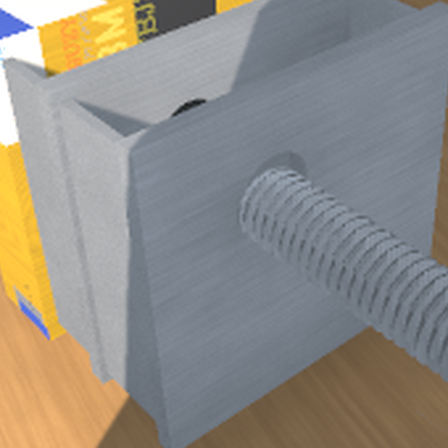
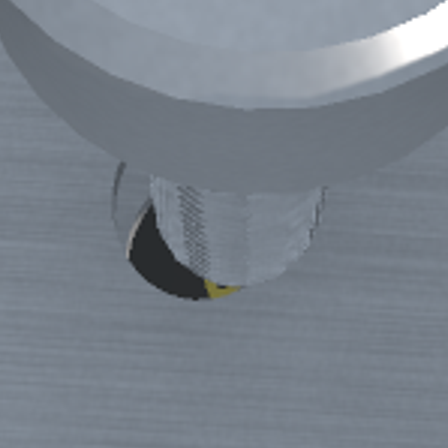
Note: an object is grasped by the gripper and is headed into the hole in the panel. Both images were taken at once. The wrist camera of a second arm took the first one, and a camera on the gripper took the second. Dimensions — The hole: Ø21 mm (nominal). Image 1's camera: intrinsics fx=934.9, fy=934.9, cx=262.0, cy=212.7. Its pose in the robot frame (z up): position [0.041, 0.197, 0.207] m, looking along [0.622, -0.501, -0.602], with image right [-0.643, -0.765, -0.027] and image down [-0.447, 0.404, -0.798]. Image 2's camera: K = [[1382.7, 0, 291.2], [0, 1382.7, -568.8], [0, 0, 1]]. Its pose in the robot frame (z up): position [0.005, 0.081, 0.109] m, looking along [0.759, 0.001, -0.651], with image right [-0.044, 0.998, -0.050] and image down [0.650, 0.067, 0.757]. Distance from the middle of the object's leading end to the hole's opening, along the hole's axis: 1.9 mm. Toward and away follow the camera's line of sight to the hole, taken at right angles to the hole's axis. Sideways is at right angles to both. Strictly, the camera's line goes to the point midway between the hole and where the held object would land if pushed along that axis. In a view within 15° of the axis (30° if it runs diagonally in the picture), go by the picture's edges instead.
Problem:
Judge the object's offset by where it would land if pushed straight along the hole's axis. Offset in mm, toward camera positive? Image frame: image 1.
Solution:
2.6 mm

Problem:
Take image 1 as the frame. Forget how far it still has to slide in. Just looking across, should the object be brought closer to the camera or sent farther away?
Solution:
farther away
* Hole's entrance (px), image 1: (275, 190)
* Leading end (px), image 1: (267, 201)
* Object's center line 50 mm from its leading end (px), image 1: (420, 305)
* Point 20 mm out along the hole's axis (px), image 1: (331, 227)
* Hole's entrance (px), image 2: (202, 195)
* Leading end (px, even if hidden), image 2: (239, 191)
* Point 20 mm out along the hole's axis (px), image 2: (201, 151)
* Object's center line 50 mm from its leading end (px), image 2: (248, 59)
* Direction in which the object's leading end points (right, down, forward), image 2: [-0.04, 0.65, 0.76]
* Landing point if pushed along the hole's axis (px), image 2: (238, 195)
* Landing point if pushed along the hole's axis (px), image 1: (262, 197)

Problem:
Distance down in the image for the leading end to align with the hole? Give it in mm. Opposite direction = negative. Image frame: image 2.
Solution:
0.0
